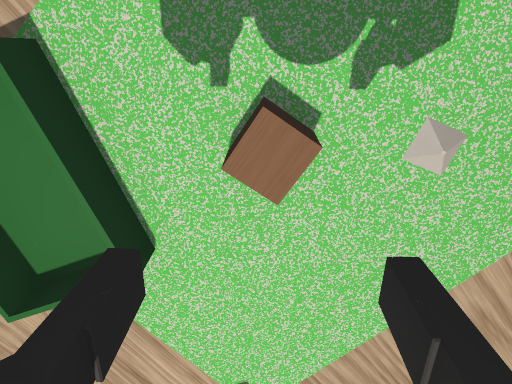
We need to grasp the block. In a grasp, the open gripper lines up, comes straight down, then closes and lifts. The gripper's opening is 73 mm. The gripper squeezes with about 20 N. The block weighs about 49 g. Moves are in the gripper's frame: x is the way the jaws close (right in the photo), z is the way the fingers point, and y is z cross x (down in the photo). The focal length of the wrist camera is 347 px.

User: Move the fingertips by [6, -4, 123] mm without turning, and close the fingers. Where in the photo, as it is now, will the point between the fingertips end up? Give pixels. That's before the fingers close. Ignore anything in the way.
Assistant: [274, 151]

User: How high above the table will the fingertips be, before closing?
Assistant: 31 mm

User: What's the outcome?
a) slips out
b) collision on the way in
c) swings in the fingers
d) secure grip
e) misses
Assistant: d

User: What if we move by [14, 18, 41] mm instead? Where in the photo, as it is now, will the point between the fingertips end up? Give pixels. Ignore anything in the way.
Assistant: [294, 254]

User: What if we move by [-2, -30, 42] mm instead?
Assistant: [259, 143]
